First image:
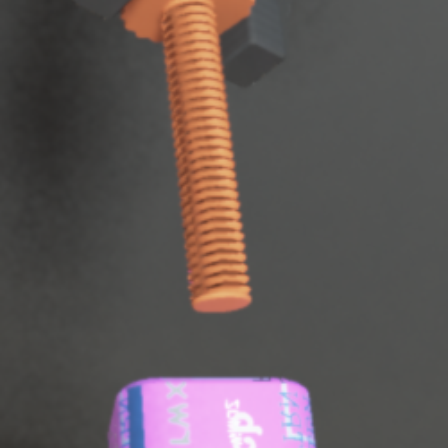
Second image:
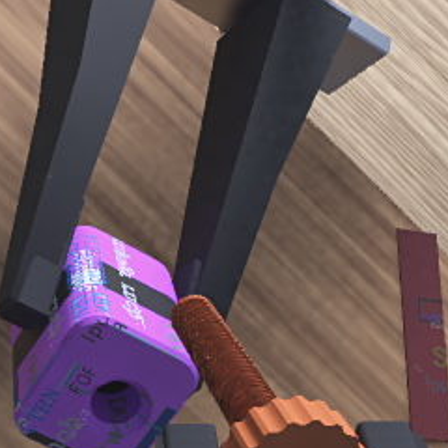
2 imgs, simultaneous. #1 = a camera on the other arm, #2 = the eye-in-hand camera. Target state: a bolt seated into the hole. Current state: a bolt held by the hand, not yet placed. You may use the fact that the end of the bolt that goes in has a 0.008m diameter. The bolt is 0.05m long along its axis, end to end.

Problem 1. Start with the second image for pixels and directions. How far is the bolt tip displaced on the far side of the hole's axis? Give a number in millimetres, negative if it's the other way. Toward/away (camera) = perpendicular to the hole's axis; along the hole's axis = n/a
-19.3
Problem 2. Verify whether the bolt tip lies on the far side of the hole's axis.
no
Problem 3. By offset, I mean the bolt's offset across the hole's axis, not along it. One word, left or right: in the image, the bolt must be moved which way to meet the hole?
left
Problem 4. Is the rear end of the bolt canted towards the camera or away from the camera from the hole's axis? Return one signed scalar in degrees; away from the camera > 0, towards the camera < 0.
-3
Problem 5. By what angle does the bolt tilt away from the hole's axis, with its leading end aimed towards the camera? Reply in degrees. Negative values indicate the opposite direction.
-3
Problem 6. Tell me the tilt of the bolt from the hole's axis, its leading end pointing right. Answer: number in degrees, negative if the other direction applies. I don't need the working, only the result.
-7
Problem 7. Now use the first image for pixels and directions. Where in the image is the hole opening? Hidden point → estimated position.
(184, 411)
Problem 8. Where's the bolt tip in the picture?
(221, 304)
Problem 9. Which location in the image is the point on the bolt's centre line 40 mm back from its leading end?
(190, 35)
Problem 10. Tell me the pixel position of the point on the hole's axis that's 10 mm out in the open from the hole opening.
(180, 347)
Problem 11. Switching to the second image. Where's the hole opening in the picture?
(116, 408)
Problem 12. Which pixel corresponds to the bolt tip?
(192, 315)
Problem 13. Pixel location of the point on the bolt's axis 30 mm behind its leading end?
(249, 405)
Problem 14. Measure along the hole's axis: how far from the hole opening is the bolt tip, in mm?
6.1 mm
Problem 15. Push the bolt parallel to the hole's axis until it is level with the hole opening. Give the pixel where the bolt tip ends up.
(186, 297)
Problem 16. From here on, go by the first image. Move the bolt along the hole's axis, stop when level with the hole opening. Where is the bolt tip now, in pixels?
(225, 348)
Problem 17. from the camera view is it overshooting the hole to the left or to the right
to the right
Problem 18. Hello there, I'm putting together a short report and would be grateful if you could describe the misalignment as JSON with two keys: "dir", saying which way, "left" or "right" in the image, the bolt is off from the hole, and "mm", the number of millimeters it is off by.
{"dir": "right", "mm": 6.1}
